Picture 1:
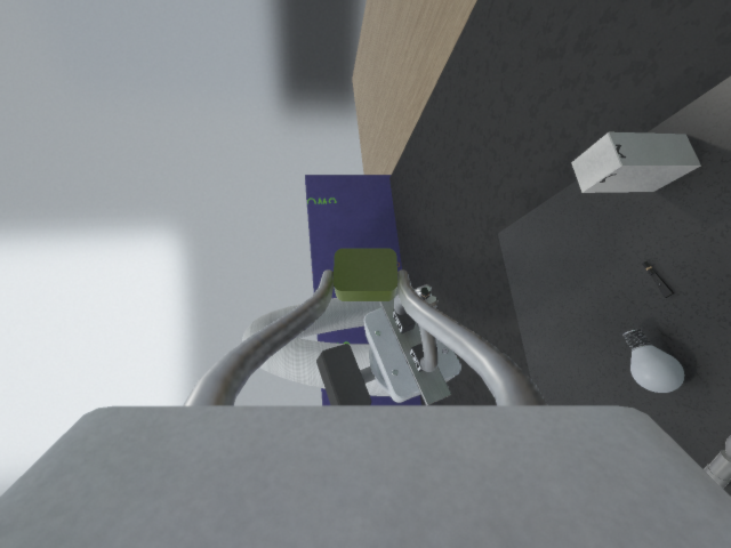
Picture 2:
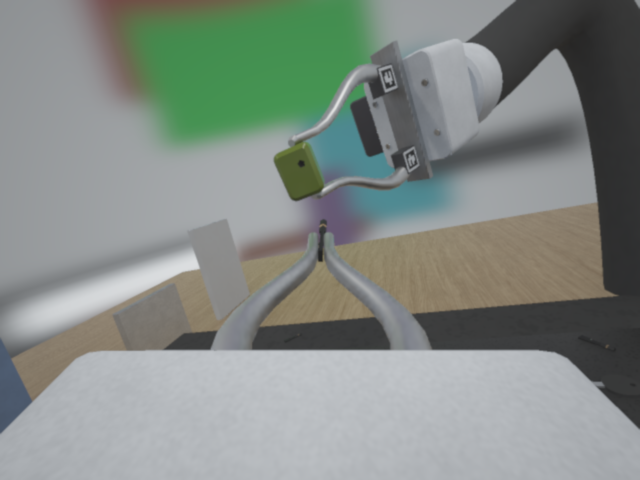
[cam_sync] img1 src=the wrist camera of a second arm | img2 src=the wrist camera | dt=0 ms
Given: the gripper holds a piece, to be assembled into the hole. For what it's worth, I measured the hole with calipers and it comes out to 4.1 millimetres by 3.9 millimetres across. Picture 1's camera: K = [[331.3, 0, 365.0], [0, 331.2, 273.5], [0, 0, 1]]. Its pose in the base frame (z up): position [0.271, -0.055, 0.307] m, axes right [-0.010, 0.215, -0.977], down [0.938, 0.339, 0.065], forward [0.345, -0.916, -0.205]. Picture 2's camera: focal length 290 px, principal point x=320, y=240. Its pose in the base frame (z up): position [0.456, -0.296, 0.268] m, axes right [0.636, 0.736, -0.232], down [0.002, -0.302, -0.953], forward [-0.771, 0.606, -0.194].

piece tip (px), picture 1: x=424, y=290
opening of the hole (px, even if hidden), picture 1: x=356, y=289
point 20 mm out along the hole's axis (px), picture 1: x=357, y=302
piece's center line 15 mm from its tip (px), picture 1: x=426, y=297
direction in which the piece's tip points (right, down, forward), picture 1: [-0.22, -0.29, -0.93]
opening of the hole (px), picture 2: x=301, y=163
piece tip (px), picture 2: x=323, y=221
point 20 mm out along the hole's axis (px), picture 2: x=296, y=169
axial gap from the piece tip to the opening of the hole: 2.9 mm
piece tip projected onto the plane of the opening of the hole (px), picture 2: x=323, y=220
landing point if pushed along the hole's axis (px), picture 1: x=425, y=288

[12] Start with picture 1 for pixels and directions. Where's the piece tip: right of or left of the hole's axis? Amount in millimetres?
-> right, 32.1 mm

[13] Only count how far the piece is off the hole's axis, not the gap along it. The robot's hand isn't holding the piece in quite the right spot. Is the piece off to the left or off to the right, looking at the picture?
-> It's off to the right.

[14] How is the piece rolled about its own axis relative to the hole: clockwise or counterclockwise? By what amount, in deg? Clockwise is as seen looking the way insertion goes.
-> Unclear from this view: probably between 35° clockwise and 3° clockwise. I'd look again from closer, or from another side.

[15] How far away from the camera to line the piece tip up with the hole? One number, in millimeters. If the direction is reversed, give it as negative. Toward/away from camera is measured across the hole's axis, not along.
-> -7.6

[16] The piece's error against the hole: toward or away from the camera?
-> Away

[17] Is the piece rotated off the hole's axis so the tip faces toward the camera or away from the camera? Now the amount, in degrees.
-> toward, 9°

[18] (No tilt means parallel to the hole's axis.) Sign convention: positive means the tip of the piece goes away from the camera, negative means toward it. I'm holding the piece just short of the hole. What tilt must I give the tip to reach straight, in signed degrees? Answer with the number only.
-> 9

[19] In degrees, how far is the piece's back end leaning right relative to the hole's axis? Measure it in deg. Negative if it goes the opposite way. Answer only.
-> 11
